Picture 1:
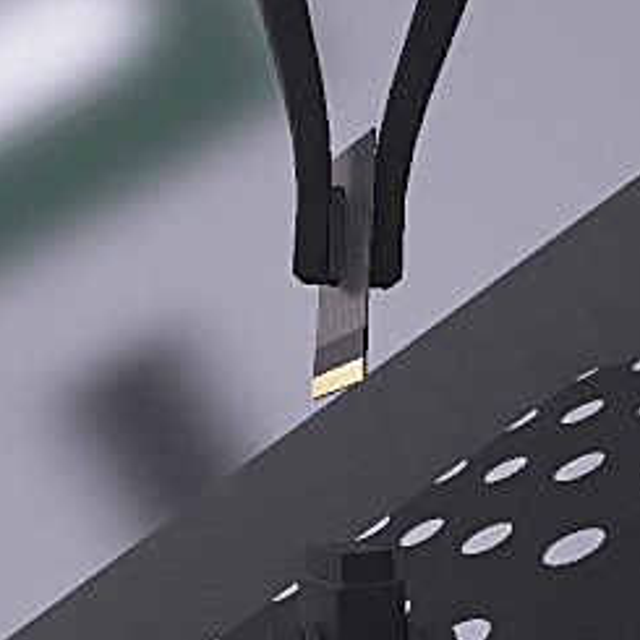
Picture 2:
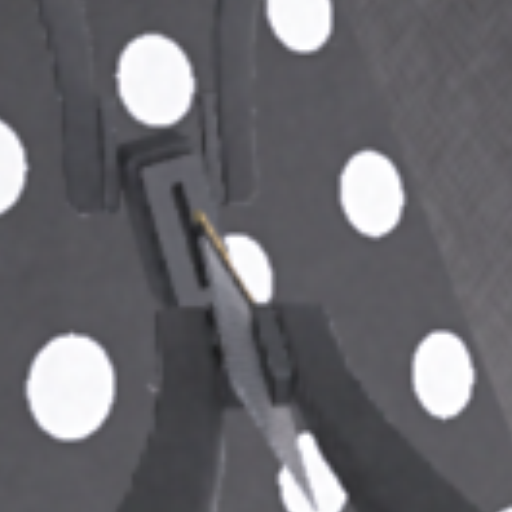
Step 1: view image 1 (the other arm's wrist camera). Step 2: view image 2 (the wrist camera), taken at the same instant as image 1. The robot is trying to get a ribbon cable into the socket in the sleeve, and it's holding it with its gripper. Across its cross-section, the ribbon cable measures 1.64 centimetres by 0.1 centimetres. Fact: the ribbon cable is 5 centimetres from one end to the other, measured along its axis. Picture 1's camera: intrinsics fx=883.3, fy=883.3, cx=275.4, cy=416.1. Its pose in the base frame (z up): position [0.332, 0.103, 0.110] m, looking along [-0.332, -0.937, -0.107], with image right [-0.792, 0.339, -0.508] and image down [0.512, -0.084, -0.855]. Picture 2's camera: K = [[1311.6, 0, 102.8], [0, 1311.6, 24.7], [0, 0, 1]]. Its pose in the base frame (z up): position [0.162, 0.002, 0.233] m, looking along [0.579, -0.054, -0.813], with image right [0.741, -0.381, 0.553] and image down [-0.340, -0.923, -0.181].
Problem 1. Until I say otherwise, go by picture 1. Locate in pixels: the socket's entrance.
[344, 546]

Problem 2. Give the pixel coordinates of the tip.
[338, 390]

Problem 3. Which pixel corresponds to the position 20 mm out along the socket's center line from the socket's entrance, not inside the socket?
[337, 437]

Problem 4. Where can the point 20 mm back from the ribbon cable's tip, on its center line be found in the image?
[343, 288]

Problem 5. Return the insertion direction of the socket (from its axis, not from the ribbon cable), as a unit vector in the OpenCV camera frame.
[0.06, 1.00, -0.07]

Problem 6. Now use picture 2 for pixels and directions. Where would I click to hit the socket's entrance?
[190, 236]

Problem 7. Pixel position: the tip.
[226, 259]

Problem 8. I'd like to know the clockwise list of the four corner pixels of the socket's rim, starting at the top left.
[171, 186], [180, 183], [210, 286], [200, 289]

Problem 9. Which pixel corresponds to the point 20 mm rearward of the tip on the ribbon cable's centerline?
[242, 321]

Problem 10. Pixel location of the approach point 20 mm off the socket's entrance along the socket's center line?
[217, 259]

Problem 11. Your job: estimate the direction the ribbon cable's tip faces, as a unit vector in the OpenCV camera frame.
[-0.01, -0.20, 0.98]

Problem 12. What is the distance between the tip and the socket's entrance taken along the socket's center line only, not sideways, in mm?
28 mm

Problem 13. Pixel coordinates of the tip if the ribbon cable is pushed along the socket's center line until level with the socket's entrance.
[187, 226]

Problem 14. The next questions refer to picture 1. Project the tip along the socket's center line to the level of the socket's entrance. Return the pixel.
[348, 547]

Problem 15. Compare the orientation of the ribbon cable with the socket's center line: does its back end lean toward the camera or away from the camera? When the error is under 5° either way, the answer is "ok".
away

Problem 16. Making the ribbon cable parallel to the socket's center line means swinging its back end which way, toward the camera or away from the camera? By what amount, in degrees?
toward, 11°

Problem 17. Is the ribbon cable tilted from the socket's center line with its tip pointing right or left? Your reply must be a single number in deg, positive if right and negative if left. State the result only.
-6

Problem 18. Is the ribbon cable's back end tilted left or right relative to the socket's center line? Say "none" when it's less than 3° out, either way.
right

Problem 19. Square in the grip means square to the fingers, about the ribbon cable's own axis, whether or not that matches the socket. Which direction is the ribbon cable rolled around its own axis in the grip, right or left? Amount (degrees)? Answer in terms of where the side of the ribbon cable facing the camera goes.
right, 30°

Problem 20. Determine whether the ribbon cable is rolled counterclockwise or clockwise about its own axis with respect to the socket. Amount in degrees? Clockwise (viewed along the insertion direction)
counterclockwise, 16°

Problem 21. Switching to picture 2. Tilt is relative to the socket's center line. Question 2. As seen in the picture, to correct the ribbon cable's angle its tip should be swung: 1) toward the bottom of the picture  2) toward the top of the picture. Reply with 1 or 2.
1
